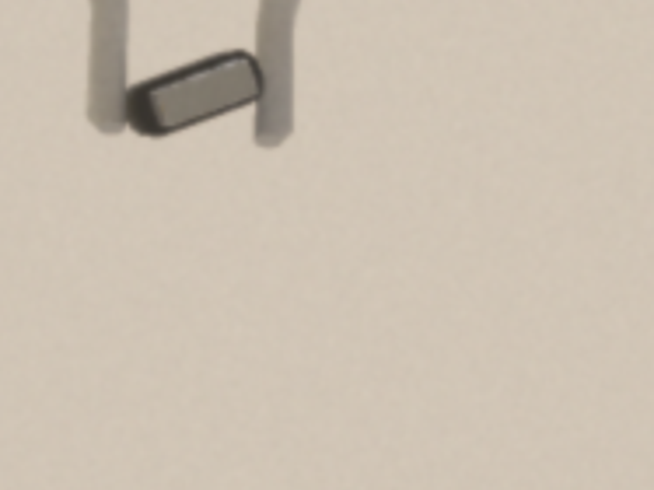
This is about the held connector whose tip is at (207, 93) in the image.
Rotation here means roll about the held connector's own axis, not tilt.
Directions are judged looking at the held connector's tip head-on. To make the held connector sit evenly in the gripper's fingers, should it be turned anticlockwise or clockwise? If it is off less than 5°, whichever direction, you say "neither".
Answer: clockwise

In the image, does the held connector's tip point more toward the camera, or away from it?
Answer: toward

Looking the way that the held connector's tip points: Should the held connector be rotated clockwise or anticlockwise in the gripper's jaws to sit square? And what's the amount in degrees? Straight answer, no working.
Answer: anticlockwise, 25°

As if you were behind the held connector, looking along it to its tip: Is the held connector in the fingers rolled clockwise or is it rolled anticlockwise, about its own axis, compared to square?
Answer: clockwise
